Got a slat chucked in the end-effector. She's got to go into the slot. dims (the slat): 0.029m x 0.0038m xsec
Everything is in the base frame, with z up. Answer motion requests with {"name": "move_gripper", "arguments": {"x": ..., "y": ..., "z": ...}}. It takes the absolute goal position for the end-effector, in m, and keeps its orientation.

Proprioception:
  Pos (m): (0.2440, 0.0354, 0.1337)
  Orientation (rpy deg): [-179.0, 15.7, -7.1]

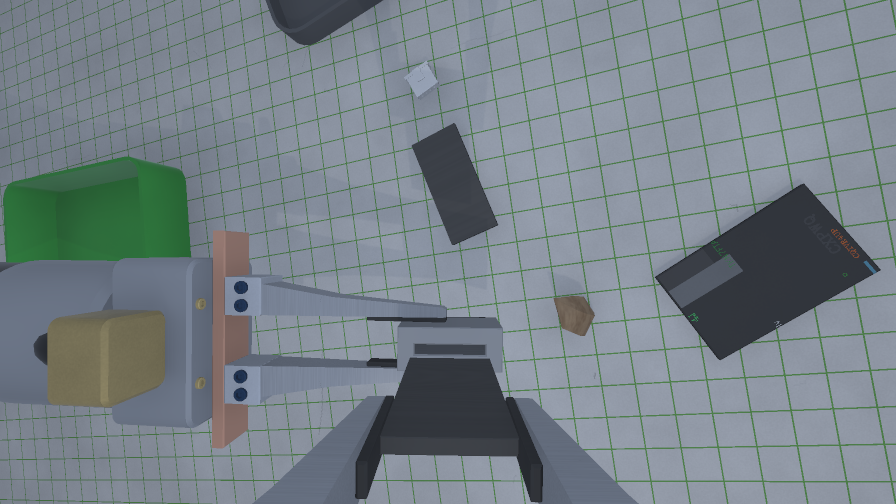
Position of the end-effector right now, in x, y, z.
(0.2440, 0.0354, 0.1337)

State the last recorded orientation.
[-179.0, 15.7, -7.1]
